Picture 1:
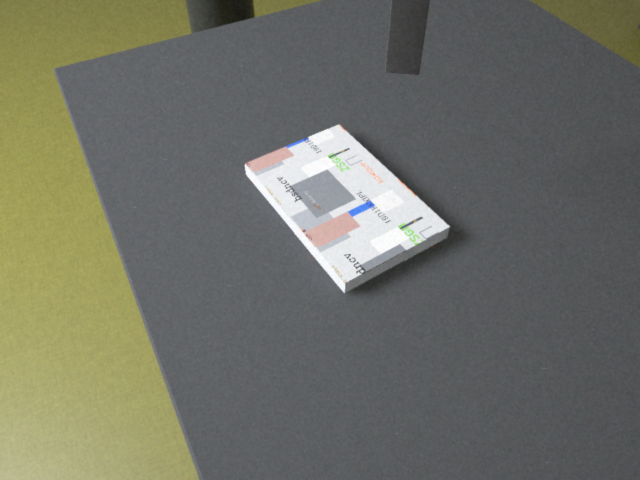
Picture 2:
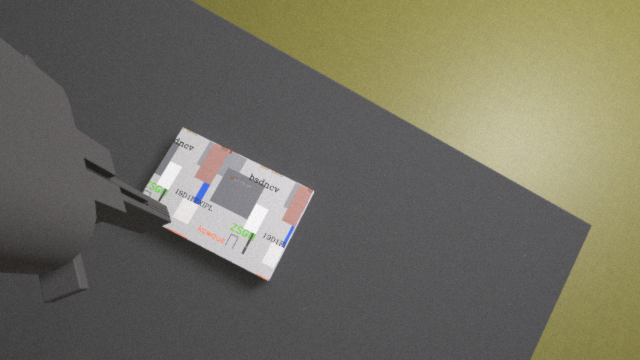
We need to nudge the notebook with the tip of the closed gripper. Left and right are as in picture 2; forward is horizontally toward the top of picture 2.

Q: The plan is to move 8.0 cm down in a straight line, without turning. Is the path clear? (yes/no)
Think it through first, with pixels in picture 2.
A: Path of the gripper's tip: [154, 220] to [188, 234]
Height above the table: 11.0 cm to 3.0 cm
Nothing is in the way.
Answer: yes
